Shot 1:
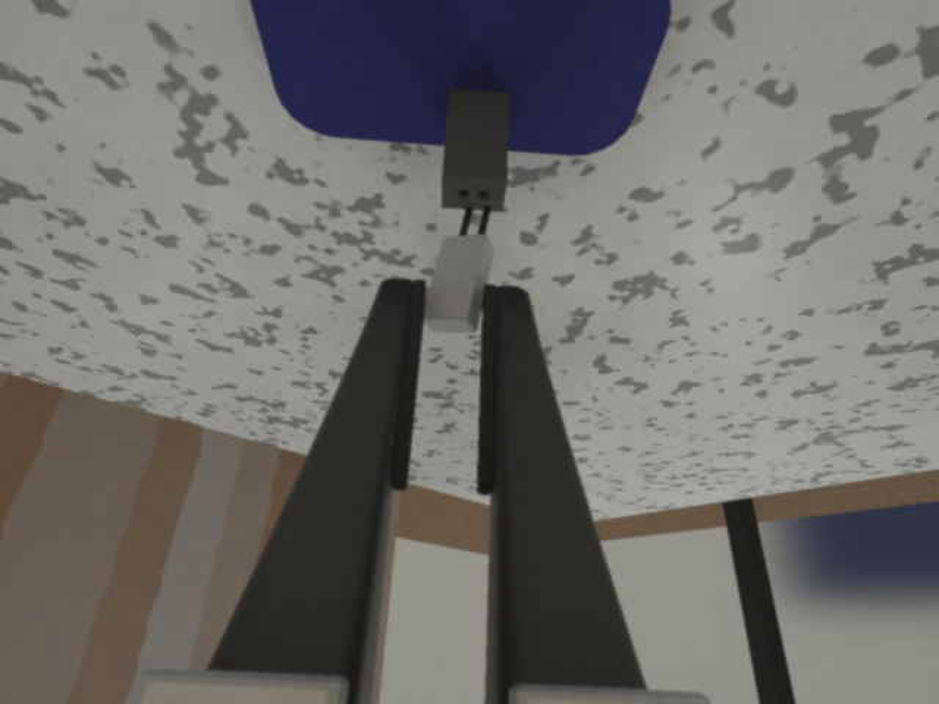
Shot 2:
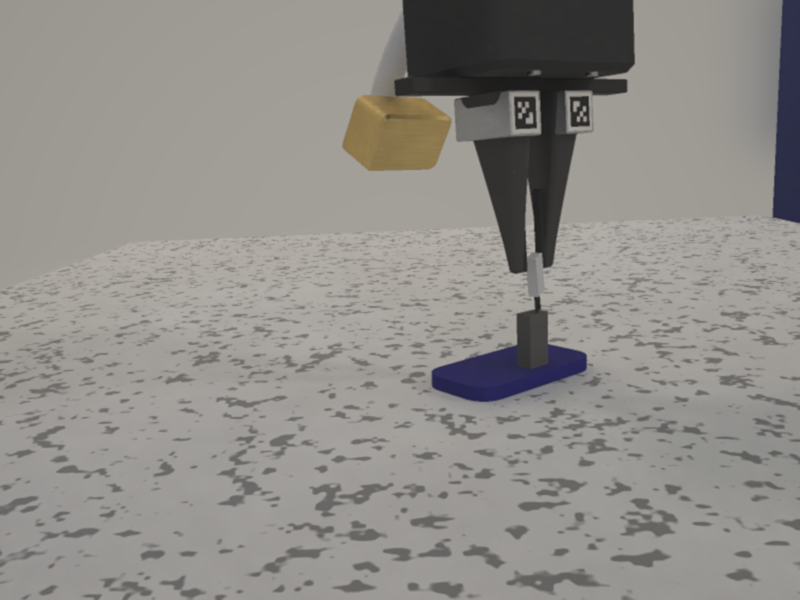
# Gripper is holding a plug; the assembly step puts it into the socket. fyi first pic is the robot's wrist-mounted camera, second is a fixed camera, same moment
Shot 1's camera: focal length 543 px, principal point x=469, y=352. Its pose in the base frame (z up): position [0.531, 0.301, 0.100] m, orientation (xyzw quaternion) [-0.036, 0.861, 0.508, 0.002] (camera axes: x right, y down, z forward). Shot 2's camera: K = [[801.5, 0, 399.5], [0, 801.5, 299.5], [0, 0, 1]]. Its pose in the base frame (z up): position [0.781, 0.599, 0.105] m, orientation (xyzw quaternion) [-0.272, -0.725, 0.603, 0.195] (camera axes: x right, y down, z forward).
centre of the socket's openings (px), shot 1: x=473, y=194
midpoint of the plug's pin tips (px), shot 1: x=478, y=208
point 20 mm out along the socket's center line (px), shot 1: x=468, y=286
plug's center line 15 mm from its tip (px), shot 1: x=461, y=276
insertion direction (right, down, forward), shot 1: [0.04, -0.87, 0.48]
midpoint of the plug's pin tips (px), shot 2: x=538, y=310
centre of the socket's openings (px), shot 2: x=532, y=312
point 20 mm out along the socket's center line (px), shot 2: x=531, y=266
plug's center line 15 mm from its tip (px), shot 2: x=535, y=277
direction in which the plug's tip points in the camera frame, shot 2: [0.13, 0.93, 0.33]
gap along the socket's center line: 1 mm
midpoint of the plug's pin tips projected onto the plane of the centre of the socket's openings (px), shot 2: x=538, y=312
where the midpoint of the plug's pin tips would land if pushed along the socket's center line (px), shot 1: x=478, y=204

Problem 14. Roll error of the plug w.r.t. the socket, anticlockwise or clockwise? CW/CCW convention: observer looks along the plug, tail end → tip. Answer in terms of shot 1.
anticlockwise

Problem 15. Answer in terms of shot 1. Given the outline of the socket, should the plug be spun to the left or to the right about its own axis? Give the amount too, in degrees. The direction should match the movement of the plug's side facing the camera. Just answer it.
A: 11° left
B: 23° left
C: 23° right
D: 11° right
C

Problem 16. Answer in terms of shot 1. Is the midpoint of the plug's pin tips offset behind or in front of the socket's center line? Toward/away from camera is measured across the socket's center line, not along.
behind

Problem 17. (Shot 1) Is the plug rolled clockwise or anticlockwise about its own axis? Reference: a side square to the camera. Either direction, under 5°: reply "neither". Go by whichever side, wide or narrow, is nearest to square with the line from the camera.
anticlockwise

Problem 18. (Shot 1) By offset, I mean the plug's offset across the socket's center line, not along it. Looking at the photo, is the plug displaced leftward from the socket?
No

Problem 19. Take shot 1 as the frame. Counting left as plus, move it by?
1 mm

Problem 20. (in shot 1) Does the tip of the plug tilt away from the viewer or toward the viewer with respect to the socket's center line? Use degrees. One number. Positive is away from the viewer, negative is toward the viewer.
-3

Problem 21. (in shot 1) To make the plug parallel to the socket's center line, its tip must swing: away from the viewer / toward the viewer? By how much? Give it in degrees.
3° away

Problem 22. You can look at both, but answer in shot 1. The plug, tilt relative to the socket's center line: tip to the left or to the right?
right

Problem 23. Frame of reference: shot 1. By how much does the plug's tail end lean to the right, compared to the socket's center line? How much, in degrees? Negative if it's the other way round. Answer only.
-9

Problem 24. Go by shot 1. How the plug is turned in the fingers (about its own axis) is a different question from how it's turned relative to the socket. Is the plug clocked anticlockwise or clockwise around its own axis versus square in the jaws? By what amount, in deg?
23° anticlockwise
